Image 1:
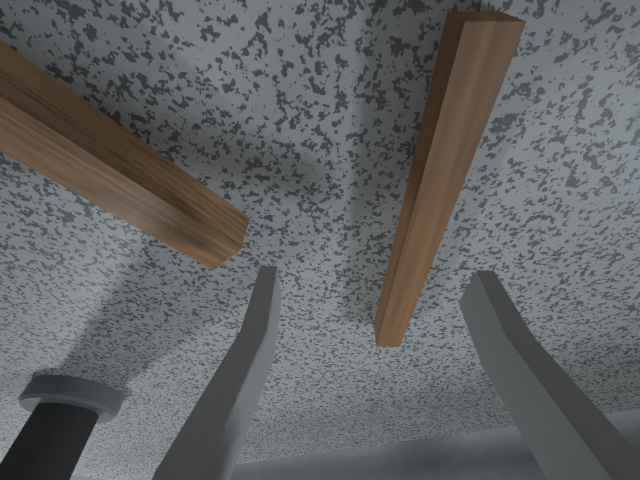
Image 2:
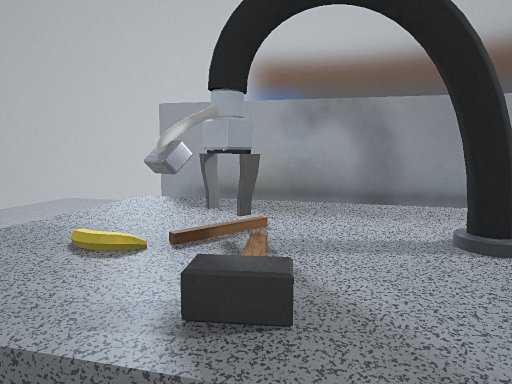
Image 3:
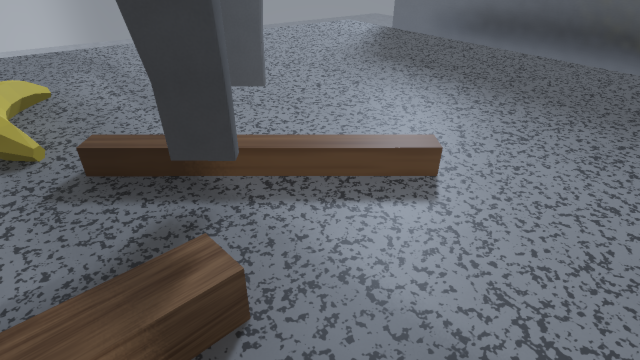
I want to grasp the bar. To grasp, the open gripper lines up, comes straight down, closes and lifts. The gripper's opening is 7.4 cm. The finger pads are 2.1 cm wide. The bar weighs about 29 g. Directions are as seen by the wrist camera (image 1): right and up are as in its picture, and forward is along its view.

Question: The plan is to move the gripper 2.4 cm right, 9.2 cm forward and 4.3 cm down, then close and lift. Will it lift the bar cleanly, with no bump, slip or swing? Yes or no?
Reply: Yes
